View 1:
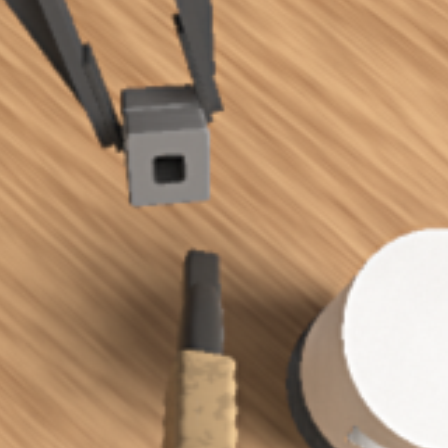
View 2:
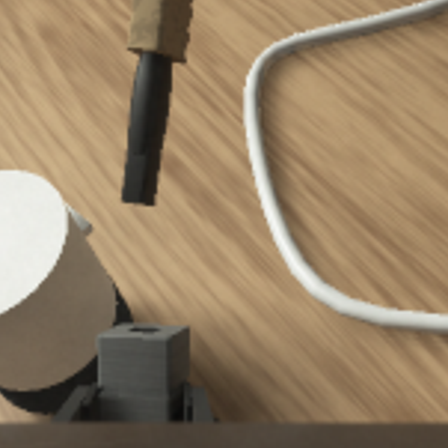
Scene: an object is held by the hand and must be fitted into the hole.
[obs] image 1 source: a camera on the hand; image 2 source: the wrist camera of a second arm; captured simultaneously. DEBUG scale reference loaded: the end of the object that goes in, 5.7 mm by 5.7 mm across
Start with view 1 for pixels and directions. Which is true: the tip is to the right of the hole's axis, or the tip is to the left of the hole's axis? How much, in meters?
right, 0.0019 m
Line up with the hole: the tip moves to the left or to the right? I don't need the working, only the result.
left
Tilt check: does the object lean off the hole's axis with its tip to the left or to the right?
right
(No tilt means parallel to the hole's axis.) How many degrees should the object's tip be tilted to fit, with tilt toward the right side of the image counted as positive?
-8°
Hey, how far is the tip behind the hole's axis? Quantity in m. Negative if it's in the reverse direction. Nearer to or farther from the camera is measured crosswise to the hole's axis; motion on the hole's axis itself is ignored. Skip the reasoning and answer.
0.0055
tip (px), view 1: [200, 264]
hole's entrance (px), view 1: [169, 169]
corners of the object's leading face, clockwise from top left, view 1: [187, 247], [221, 253], [214, 280], [180, 274]
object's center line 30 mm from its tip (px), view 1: [198, 390]
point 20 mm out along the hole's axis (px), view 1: [180, 224]
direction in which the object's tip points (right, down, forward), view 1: [-0.03, -0.60, 0.80]
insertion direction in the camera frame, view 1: [-0.17, -0.55, 0.82]
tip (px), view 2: [137, 204]
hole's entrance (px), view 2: [144, 329]
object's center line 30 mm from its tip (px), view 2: [157, 49]
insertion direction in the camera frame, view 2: [0.01, 0.98, 0.19]
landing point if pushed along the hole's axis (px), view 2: [139, 325]
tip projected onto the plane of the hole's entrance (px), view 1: [184, 192]
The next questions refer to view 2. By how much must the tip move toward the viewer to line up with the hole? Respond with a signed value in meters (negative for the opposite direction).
0.0057
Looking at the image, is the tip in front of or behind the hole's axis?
behind
